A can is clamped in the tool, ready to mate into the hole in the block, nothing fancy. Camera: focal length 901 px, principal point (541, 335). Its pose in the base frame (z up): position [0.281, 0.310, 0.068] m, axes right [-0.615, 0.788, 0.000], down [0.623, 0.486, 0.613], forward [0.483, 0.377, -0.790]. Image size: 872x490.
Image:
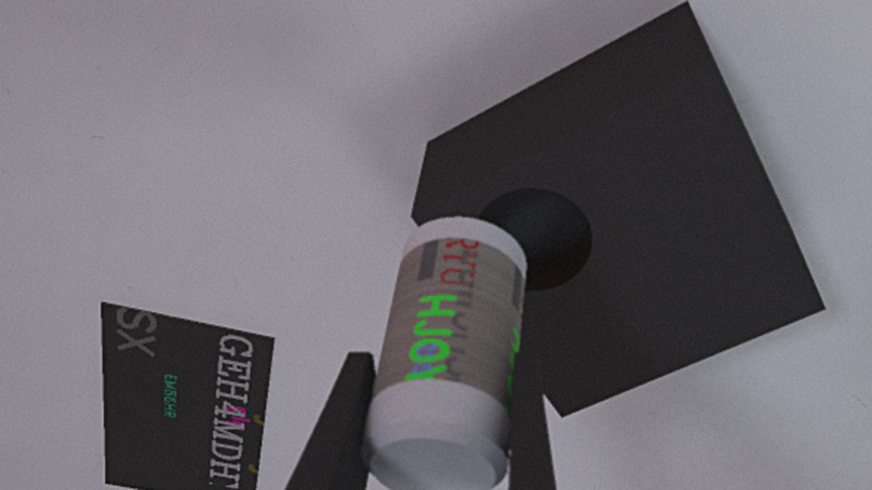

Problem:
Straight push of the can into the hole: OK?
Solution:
No. Tilt the can's rear end 2.1° to the right and 13.2° toward the viewer, pivoting on its leading end. Move the can 15 mm to the right and 17 mm away from the viewer. Then guide it straight in.
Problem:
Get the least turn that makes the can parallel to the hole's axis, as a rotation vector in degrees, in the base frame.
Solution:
[6, -12, 0]
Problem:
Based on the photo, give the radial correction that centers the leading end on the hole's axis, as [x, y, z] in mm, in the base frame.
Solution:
[6.5, 21.8, 0.0]
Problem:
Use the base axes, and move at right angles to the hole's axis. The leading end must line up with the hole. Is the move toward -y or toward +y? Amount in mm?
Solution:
22 mm +y
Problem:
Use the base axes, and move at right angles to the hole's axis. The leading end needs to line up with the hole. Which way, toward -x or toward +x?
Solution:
+x
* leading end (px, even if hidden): (465, 255)
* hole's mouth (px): (532, 241)
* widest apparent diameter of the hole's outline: 120 px
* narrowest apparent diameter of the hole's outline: 102 px
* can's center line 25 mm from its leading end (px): (451, 352)
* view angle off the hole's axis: 31.8°
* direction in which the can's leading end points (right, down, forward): [0.05, -0.77, 0.63]
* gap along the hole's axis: 35 mm
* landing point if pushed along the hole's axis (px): (475, 174)
